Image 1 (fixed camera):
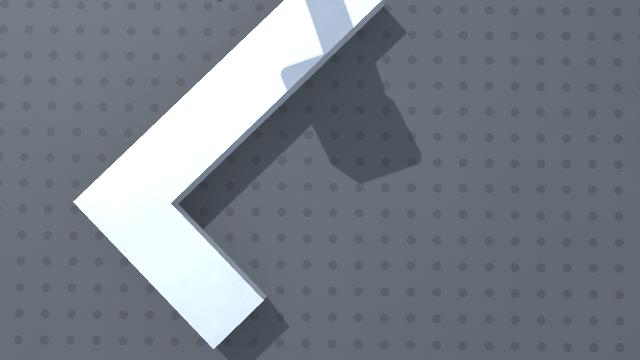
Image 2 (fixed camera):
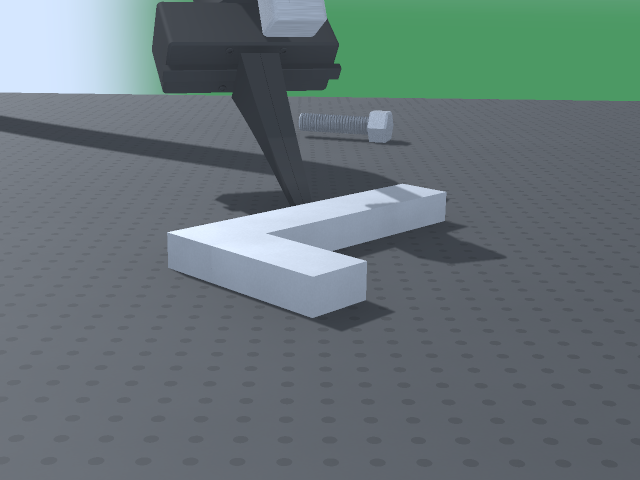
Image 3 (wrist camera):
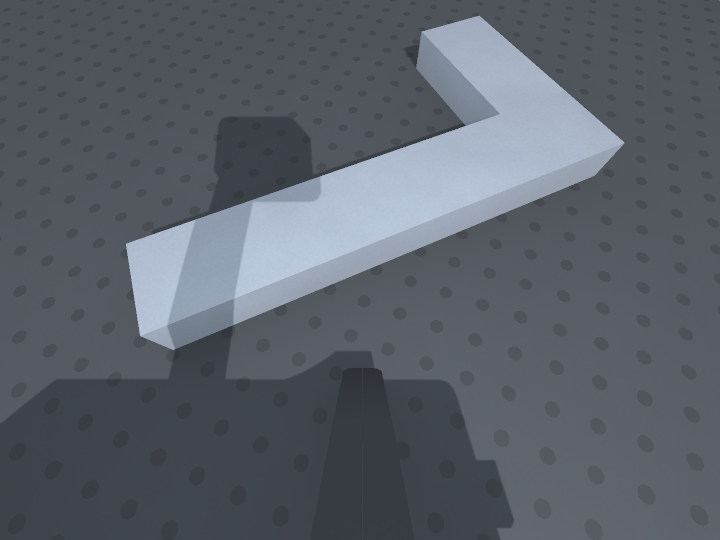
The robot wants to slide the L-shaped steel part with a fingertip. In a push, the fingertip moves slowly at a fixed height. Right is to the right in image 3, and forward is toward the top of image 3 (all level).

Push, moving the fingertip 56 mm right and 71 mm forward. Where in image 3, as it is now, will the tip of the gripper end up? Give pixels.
(514, 174)

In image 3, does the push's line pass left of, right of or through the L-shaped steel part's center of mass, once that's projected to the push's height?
Right of it

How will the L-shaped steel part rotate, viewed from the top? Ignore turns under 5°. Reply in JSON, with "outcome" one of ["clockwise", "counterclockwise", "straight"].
{"outcome": "counterclockwise"}

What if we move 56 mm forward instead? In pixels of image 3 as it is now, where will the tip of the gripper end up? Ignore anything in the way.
(361, 207)

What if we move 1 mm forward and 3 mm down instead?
(362, 372)

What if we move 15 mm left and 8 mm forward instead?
(311, 344)
